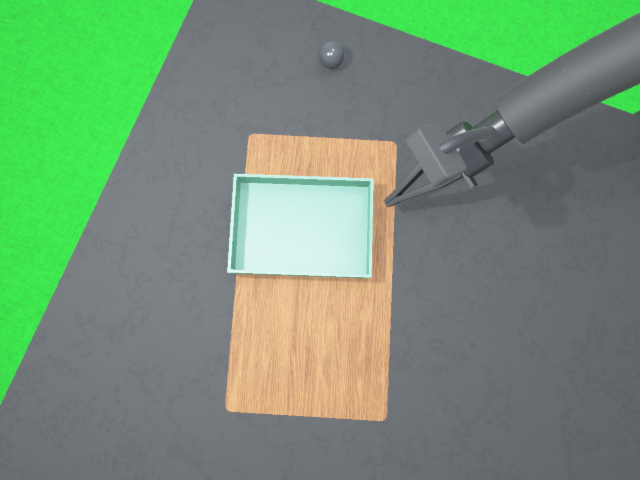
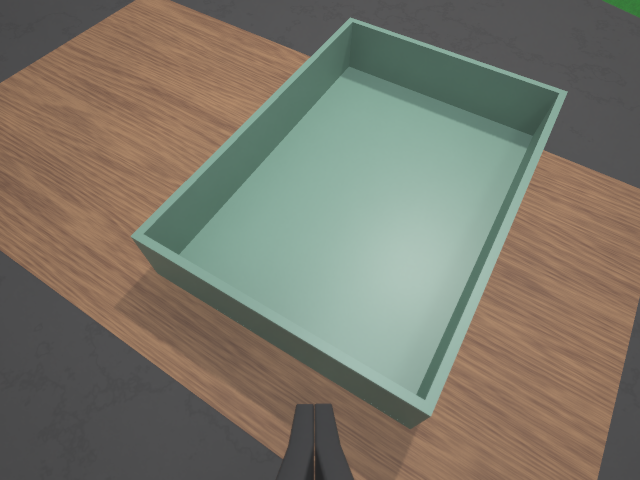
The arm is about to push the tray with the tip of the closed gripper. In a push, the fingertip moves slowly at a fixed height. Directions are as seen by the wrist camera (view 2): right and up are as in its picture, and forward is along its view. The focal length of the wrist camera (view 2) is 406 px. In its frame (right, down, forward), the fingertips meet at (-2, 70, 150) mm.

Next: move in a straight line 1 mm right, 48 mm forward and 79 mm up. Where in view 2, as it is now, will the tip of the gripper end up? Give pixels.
(317, 222)

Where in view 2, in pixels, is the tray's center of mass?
(371, 186)

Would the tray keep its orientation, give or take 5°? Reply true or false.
false
